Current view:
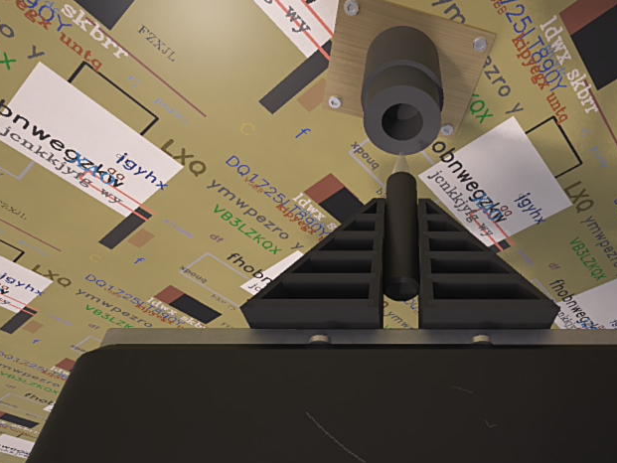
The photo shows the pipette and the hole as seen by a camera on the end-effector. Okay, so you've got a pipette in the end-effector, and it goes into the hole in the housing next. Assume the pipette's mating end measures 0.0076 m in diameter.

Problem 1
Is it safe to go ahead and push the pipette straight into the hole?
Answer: Yes. It's lined up and straight, so guide it straight in.
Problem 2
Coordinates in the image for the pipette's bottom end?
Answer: (401, 153)
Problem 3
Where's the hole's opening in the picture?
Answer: (402, 122)
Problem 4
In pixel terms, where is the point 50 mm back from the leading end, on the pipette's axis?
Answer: (401, 261)
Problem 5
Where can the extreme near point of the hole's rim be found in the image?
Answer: (402, 103)
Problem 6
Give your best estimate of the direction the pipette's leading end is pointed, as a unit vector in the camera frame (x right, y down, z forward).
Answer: [-0.01, -0.70, 0.71]
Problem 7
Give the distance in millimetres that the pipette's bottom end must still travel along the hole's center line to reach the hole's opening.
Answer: 18.5 mm
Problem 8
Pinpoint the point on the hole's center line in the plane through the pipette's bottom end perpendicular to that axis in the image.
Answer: (402, 150)
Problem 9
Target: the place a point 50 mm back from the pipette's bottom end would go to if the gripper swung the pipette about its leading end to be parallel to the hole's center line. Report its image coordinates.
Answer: (401, 261)
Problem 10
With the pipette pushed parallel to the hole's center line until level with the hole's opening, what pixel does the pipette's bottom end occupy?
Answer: (401, 125)
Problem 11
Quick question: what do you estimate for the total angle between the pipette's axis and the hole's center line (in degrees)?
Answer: 0 degrees
